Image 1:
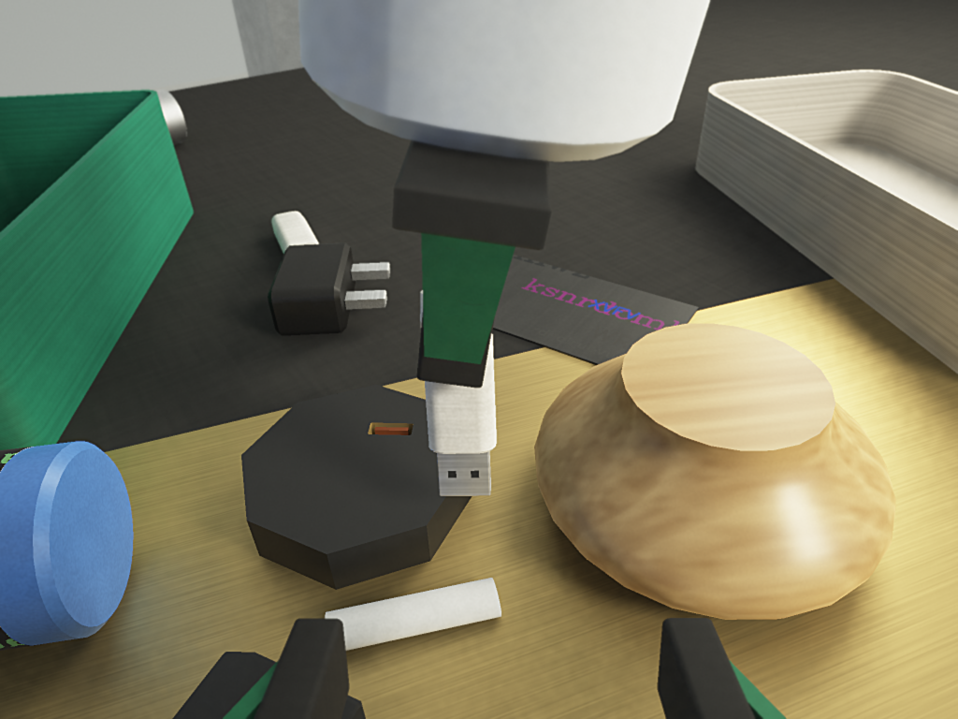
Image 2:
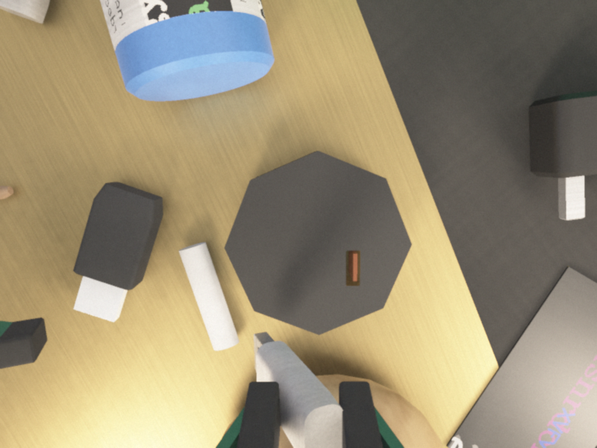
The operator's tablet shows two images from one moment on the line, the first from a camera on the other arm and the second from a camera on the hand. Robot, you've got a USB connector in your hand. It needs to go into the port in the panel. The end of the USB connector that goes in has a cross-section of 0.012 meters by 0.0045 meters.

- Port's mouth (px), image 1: [390, 428]
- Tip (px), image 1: [465, 491]
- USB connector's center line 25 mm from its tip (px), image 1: [460, 392]
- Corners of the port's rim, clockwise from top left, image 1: [370, 422], [413, 423], [411, 435], [367, 434]
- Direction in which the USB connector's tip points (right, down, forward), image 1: [0.04, 0.96, 0.29]
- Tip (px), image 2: [260, 350]
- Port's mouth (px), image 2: [353, 268]
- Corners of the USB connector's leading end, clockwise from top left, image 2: [253, 333], [266, 331], [268, 366], [254, 369]
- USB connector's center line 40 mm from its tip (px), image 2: [309, 416]
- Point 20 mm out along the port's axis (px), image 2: [364, 286]
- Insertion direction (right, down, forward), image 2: [-0.03, -0.16, 0.99]
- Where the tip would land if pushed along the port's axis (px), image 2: [262, 337]
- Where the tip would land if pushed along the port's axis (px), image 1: [467, 517]

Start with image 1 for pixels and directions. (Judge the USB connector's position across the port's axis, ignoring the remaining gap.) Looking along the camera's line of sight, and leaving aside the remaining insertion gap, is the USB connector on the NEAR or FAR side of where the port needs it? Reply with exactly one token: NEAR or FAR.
NEAR

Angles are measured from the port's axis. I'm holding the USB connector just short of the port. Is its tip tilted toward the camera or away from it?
Toward the camera.

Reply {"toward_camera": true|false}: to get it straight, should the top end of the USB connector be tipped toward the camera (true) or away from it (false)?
{"toward_camera": true}

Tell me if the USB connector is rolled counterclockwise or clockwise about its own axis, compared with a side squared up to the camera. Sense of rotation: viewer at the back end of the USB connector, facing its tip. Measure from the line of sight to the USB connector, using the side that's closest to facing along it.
Clockwise

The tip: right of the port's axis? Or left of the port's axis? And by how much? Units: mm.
Right, 17.4 mm

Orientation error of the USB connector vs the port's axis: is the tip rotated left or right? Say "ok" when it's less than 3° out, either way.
ok

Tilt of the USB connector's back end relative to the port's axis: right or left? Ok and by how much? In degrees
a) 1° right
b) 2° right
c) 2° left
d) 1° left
b

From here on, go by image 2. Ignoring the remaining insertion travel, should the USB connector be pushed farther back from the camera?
No.
